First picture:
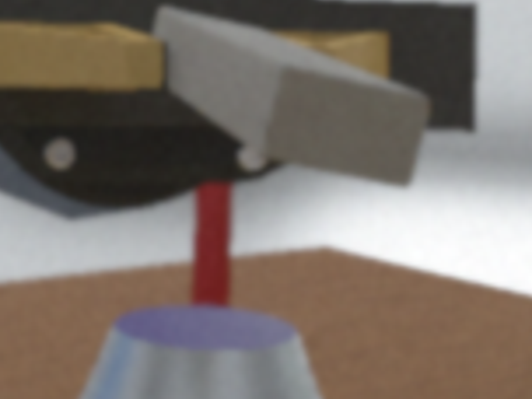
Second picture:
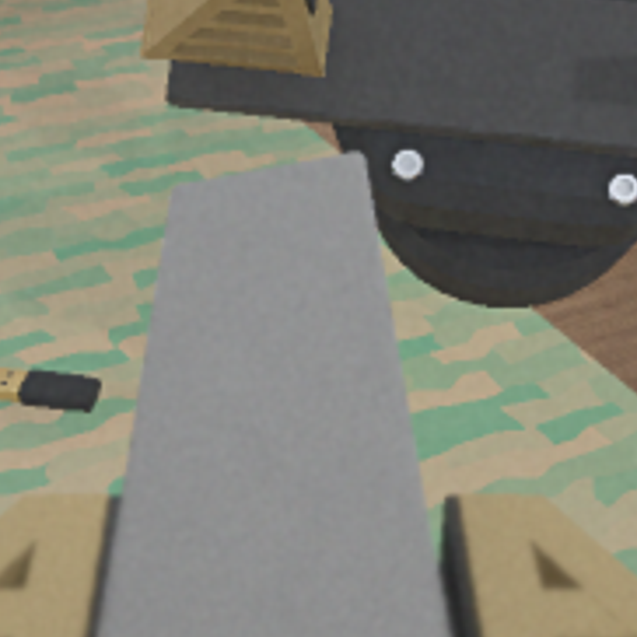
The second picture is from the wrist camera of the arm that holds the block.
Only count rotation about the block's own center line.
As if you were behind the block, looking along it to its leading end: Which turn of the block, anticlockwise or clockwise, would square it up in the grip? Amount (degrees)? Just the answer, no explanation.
Clockwise, 11 degrees

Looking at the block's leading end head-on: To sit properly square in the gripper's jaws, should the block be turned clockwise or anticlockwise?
Anticlockwise

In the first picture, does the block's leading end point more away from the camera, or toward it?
Toward

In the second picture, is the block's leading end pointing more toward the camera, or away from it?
Away
